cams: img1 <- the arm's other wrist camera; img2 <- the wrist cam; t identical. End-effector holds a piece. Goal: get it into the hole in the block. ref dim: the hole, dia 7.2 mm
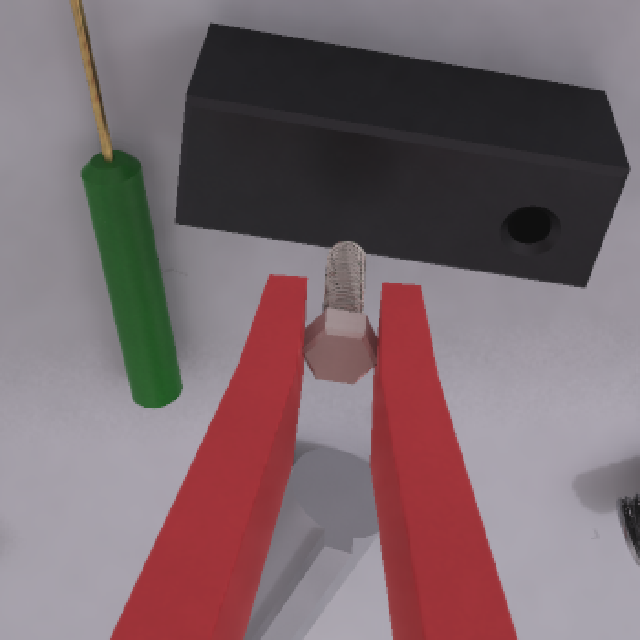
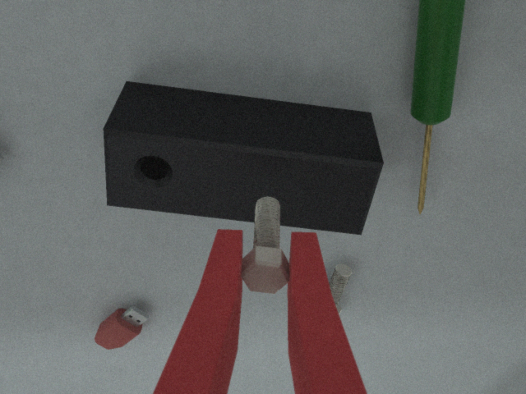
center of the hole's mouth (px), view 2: [153, 171]
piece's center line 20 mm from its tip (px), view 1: [340, 339]
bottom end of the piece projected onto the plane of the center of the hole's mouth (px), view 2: [268, 178]
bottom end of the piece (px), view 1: [346, 256]
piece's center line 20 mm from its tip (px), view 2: [265, 264]

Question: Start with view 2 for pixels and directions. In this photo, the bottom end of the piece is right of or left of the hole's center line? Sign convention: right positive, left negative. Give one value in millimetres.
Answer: 29

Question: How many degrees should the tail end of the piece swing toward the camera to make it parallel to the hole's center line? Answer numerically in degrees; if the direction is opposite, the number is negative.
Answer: 1
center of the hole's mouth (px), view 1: [530, 231]
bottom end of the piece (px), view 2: [267, 205]
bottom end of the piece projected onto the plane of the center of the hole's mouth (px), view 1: [349, 214]
